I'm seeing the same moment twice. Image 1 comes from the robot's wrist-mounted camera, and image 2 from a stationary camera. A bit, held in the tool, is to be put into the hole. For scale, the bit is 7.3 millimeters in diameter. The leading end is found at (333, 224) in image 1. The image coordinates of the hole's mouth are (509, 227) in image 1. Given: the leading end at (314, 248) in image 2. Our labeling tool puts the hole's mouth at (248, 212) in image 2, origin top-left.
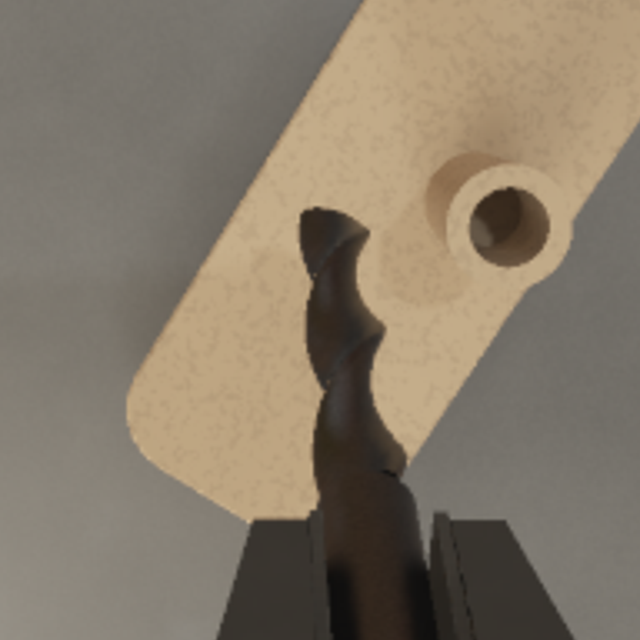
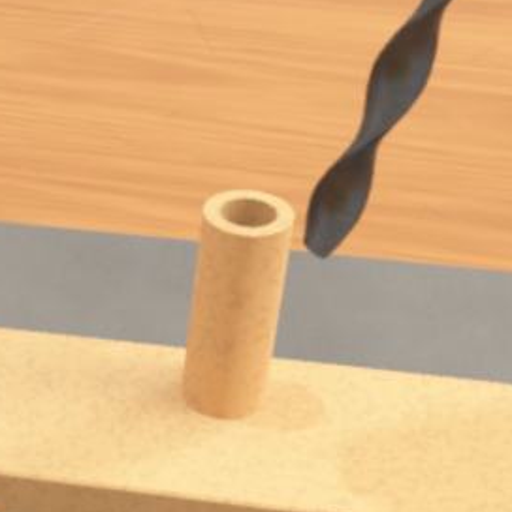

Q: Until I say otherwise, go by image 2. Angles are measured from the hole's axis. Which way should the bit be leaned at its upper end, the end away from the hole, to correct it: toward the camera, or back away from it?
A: Toward the camera
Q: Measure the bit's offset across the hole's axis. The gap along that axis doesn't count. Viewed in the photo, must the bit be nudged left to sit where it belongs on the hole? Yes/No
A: Yes
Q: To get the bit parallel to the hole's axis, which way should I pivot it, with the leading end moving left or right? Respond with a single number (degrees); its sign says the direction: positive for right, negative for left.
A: 15.7
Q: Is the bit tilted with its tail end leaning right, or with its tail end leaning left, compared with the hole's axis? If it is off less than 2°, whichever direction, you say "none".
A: right
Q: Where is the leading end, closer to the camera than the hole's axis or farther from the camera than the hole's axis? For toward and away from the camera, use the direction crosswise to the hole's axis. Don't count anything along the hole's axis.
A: closer
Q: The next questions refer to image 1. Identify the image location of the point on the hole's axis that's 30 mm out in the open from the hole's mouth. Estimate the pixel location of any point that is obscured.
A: (558, 263)
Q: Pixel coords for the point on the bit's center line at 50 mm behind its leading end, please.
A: (370, 554)
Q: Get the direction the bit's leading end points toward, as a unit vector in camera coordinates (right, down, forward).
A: [-0.01, -0.54, 0.84]
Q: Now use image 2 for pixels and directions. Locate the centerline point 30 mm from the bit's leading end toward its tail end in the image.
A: (416, 39)
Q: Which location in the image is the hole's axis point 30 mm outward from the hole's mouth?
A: (276, 19)
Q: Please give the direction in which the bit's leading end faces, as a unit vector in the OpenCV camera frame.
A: [-0.31, 0.83, 0.47]
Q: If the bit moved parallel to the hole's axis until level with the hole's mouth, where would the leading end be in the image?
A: (309, 277)
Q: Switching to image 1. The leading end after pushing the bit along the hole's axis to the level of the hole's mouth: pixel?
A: (333, 220)
